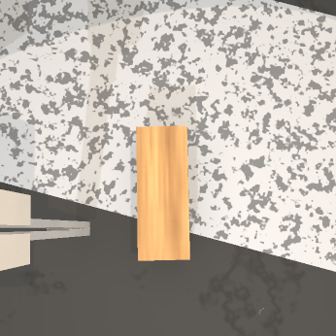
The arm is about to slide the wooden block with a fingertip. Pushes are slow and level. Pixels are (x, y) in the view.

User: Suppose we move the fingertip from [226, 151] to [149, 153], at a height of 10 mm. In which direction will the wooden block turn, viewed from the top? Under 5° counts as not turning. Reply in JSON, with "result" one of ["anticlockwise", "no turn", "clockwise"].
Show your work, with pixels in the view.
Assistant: In the view, it goes mostly left.
The center of mass is at [164, 194].
The push's line passes above the center of mass.
Pushing left, above the center of mass, turns it counterclockwise.
Answer: {"result": "anticlockwise"}
